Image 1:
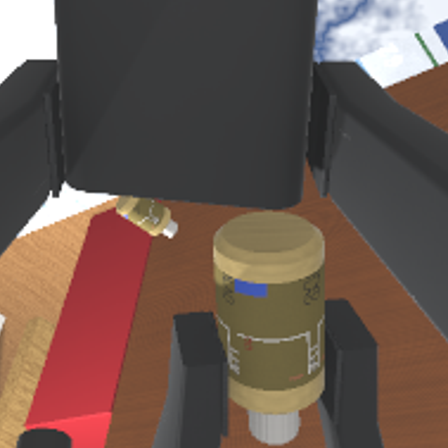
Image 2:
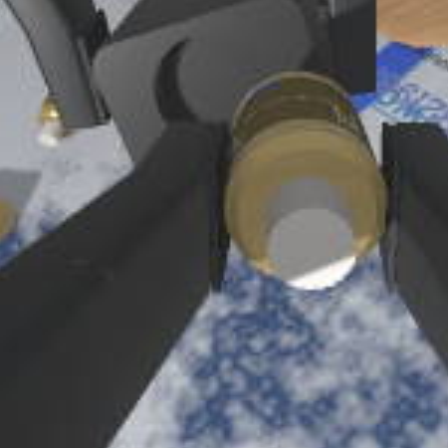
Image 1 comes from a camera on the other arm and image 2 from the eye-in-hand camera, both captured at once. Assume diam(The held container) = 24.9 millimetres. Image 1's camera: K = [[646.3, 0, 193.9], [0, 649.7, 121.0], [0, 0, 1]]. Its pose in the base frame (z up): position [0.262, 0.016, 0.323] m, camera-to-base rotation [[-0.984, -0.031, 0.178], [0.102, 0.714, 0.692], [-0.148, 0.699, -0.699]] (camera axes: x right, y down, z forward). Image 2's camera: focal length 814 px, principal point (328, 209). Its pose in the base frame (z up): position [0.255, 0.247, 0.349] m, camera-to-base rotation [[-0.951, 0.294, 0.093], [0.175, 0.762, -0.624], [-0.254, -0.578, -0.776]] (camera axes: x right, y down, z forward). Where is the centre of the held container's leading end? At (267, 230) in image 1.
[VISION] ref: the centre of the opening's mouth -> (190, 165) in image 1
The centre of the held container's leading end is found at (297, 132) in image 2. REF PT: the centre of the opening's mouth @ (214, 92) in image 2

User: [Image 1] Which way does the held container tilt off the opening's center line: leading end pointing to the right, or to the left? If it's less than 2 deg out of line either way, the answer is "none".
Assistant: left
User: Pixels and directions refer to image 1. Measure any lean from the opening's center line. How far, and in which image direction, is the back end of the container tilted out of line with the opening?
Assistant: 4.5° to the right
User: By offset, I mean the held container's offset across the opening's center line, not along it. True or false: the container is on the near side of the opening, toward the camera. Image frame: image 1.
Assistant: False
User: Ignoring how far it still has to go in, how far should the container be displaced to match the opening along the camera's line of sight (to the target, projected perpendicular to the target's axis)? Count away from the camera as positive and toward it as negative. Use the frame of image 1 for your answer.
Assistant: -5 mm
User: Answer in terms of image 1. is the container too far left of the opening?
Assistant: no
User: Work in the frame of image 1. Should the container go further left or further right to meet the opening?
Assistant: left
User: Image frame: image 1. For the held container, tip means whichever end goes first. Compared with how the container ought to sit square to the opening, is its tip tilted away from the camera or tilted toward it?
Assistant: Away from the camera
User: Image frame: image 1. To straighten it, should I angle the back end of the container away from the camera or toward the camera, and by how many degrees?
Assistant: Away from the camera, 4.0 degrees
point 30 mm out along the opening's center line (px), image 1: (189, 287)
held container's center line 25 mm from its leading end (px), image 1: (270, 327)
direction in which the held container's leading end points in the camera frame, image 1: [-0.06, -0.96, -0.28]
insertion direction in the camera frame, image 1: [0.01, -0.94, -0.35]
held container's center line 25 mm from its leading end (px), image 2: (302, 177)
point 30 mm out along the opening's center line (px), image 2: (196, 149)
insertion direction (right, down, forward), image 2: [-0.01, -0.47, 0.88]
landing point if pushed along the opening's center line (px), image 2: (299, 100)
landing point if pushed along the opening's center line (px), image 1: (271, 158)
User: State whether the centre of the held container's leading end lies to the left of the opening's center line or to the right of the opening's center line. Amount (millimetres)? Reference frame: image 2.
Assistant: right, 18 mm
